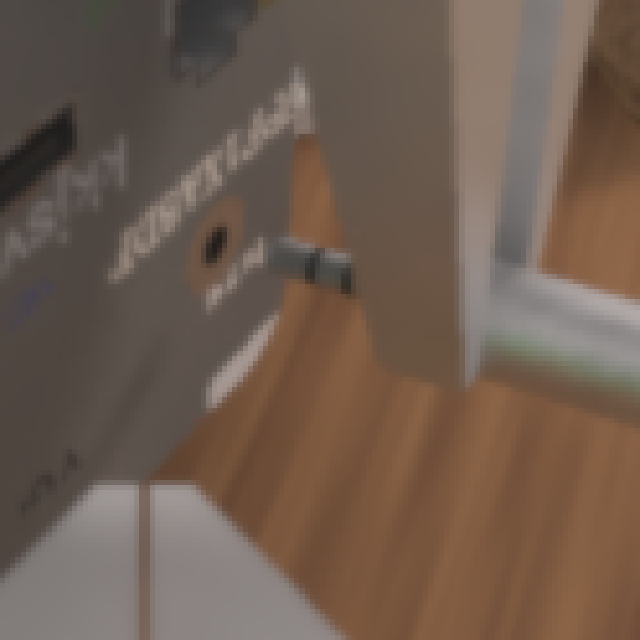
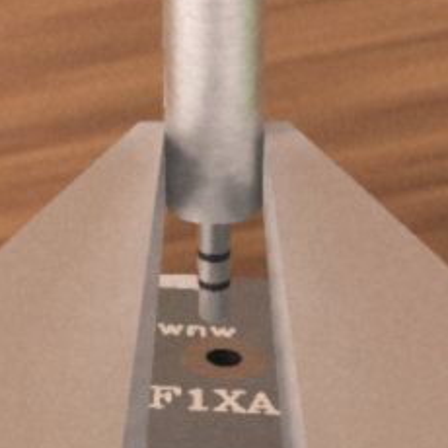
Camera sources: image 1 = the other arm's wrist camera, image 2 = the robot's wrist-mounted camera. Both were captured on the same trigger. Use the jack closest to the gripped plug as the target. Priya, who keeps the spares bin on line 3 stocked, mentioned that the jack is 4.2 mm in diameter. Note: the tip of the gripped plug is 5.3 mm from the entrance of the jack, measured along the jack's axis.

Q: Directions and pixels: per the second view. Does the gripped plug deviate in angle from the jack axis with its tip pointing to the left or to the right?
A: Right

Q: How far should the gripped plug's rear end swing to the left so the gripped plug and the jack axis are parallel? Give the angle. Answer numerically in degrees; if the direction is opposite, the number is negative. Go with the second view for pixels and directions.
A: -4

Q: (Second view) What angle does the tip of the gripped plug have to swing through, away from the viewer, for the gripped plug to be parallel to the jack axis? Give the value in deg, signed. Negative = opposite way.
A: -4

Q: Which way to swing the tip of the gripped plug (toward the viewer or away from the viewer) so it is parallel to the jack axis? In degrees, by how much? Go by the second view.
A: 4° toward

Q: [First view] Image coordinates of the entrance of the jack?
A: (214, 245)

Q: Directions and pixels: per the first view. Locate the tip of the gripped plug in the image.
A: (272, 253)

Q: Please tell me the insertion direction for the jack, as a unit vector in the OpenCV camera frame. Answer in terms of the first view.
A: [-0.83, -0.39, 0.41]

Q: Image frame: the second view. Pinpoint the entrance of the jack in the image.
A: (223, 358)

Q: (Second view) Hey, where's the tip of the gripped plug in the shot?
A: (214, 316)

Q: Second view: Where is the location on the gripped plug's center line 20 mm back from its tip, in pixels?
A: (214, 150)

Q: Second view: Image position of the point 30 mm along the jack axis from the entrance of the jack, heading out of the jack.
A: (243, 103)

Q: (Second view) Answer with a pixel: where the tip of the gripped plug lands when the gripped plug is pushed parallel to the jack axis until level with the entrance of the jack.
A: (211, 359)

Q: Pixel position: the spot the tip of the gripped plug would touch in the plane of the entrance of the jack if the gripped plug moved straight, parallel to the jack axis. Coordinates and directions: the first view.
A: (223, 232)
